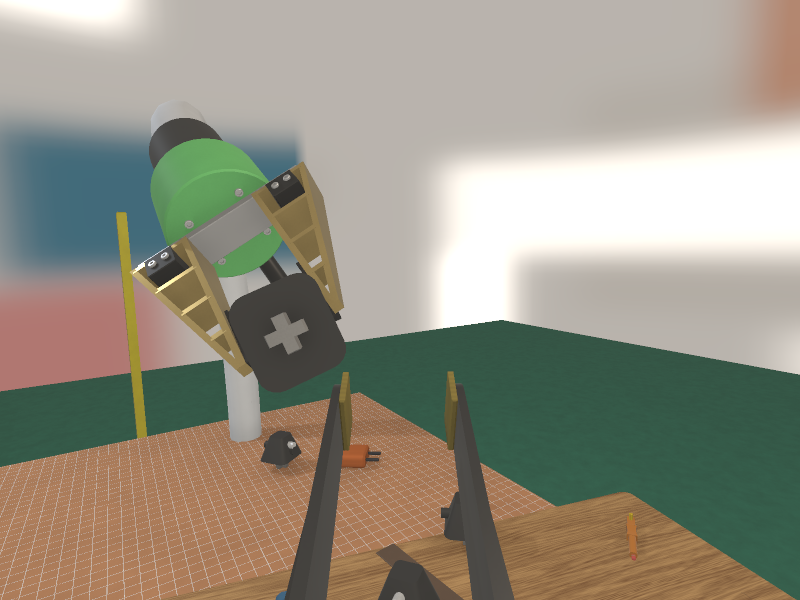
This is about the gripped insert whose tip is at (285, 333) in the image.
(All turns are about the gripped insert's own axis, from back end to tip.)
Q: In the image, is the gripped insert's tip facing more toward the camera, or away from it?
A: toward
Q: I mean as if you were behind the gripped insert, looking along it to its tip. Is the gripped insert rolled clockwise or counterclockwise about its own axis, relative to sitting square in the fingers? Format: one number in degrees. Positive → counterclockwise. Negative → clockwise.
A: 10.0
